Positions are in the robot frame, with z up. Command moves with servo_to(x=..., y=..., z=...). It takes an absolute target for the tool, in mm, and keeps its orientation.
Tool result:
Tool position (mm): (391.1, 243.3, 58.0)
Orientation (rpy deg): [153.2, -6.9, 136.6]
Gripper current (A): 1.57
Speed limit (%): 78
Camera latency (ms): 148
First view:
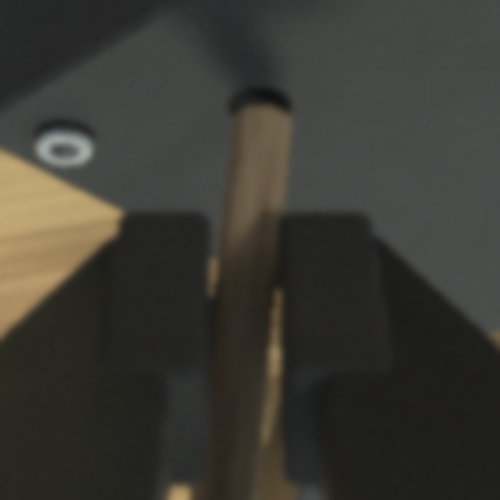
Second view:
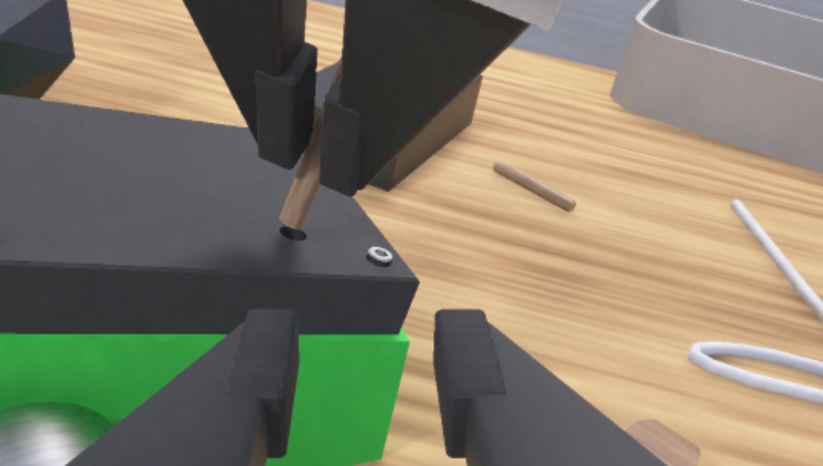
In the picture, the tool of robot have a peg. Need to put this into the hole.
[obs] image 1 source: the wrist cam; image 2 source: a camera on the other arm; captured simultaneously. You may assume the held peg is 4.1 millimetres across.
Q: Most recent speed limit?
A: 78%
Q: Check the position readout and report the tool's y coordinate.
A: 243.3 mm
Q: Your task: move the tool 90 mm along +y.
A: servo_to(x=391.1, y=333.3, z=58.0)
